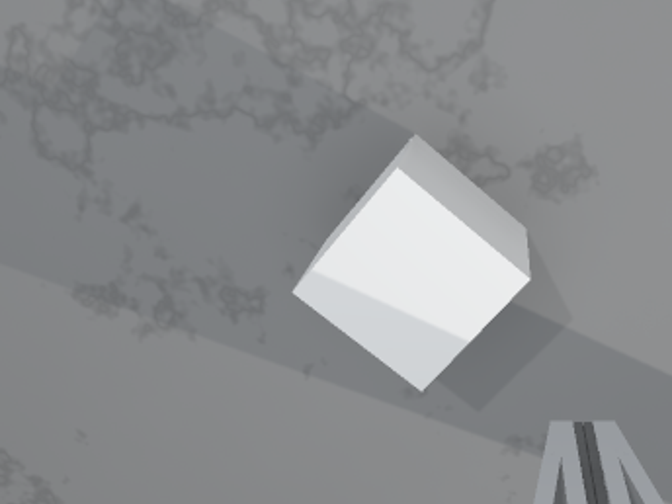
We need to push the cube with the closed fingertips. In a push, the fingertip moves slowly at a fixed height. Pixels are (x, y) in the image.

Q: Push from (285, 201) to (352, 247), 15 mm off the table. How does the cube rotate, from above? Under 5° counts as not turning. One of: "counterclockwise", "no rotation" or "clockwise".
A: counterclockwise
